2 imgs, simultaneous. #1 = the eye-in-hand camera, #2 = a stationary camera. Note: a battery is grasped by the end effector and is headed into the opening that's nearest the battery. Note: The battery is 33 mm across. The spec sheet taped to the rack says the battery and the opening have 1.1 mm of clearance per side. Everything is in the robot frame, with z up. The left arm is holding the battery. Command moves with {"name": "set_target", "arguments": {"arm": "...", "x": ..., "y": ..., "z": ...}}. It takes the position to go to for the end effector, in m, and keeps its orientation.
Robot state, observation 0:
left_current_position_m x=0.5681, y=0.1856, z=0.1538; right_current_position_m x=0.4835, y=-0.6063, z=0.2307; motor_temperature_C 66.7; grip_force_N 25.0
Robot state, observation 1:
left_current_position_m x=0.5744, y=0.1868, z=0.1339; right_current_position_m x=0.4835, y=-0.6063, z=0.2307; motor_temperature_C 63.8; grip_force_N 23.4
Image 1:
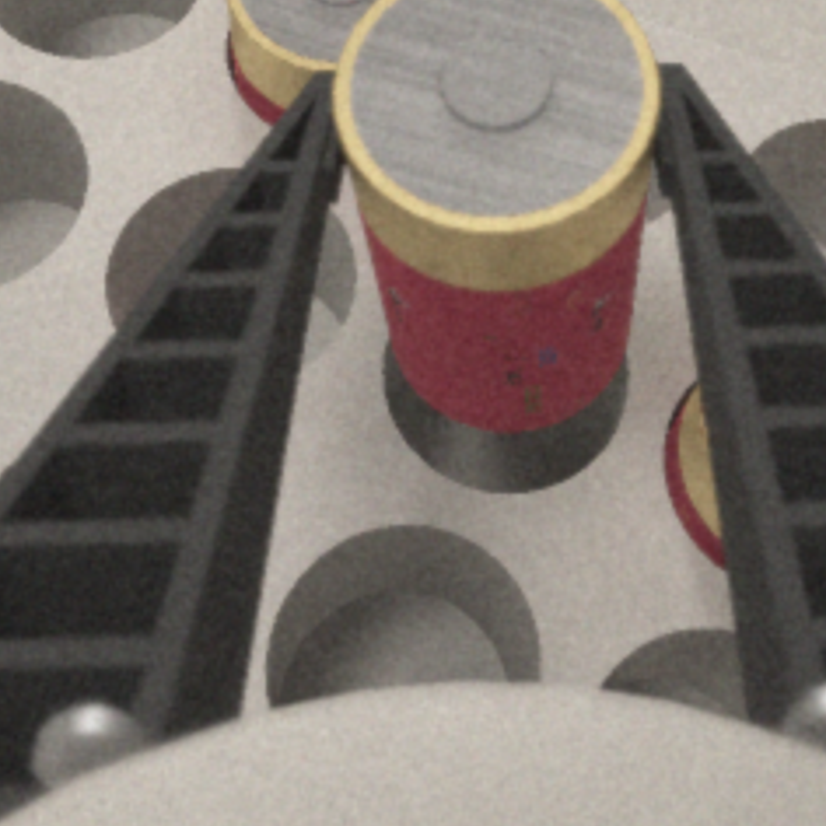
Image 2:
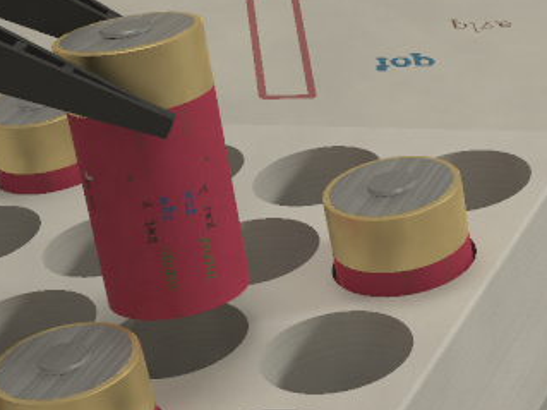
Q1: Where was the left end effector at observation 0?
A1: x=0.5681, y=0.1856, z=0.1538
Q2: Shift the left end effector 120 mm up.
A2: {"name": "set_target", "arguments": {"arm": "left", "x": 0.5744, "y": 0.1868, "z": 0.2539}}
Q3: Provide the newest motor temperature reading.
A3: 63.8 C
